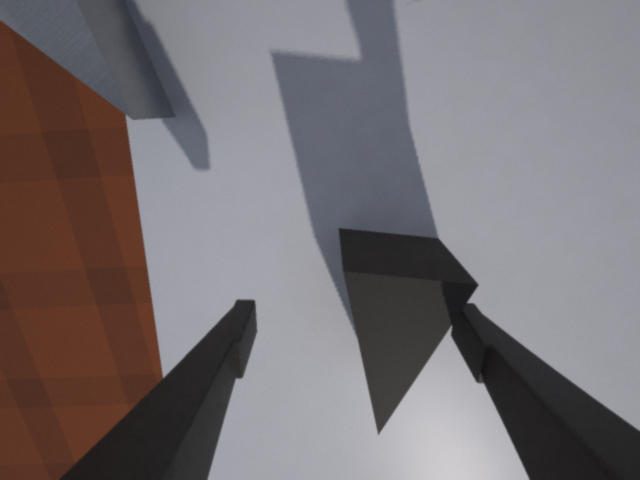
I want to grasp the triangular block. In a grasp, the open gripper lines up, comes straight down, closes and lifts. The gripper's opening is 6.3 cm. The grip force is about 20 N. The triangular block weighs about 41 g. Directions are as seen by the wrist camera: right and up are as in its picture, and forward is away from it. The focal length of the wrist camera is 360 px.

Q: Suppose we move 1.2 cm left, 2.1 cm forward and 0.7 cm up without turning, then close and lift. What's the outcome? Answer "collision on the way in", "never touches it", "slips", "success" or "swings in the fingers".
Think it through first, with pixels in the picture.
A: Open fingertips: (233, 286) and (399, 288)
Their height above the table: 0.9 cm
Way in: a finger hits the triangular block at (418, 351).
Answer: collision on the way in
